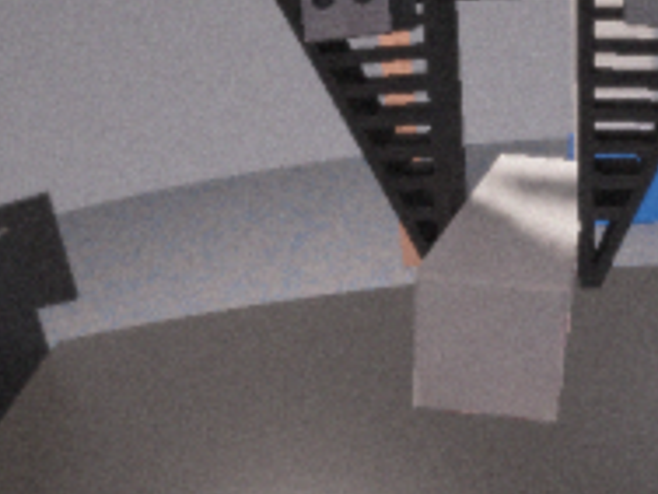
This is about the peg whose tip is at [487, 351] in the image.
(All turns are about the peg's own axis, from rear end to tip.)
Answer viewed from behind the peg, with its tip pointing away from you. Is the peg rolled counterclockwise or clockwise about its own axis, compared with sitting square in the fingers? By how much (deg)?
6° counterclockwise
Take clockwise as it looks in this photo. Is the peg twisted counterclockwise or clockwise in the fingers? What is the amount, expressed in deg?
6° clockwise
